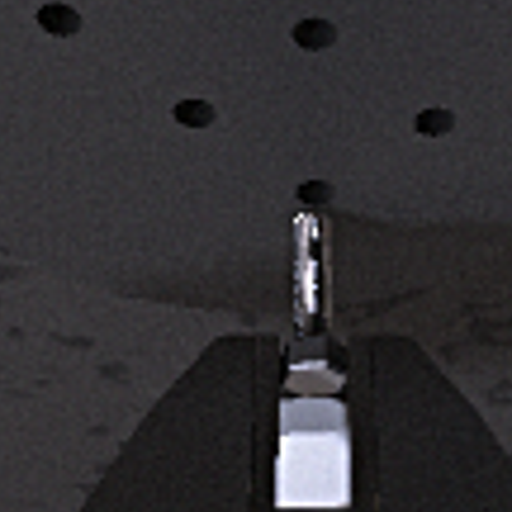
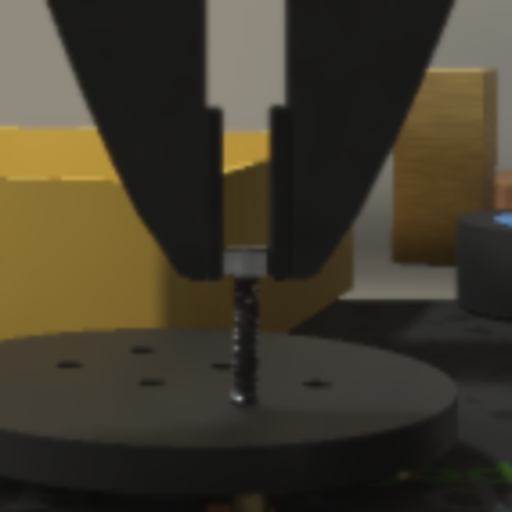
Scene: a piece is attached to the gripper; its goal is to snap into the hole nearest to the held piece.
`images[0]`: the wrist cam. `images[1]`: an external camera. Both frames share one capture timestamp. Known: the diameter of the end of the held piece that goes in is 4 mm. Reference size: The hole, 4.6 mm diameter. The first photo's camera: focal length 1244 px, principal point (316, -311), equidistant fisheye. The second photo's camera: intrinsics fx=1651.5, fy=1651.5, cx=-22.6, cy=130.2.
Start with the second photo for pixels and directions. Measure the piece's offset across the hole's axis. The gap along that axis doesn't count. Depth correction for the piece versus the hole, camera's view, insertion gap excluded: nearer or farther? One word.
farther
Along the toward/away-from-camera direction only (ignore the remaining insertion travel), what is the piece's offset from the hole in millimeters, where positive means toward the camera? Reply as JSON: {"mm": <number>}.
{"mm": 3.8}
